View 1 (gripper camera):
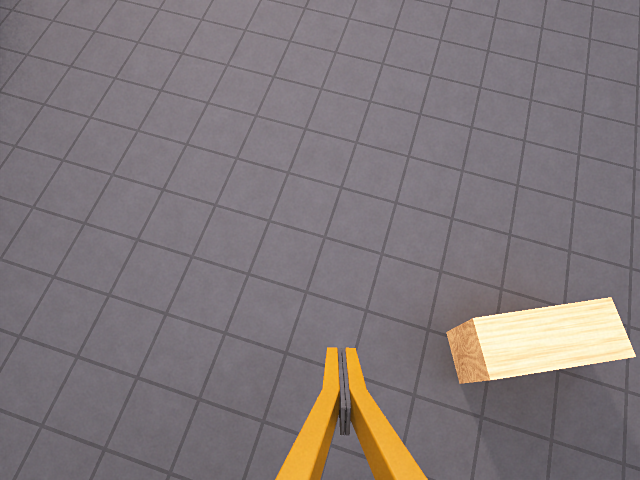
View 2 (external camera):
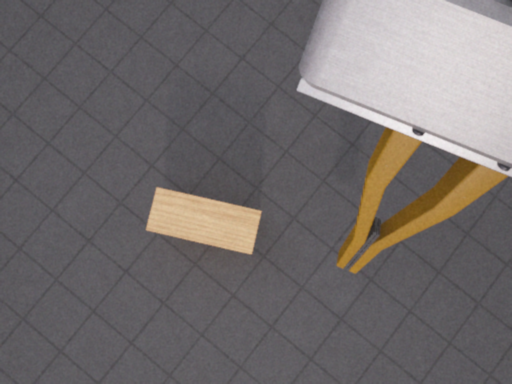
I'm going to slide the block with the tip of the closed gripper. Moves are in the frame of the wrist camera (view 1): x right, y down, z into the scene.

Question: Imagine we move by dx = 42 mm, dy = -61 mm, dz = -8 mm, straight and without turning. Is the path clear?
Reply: Yes.

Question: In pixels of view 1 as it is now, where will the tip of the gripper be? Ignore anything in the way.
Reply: (443, 219)

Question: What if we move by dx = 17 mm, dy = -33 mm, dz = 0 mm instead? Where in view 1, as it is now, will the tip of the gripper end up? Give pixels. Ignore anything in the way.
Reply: (378, 283)
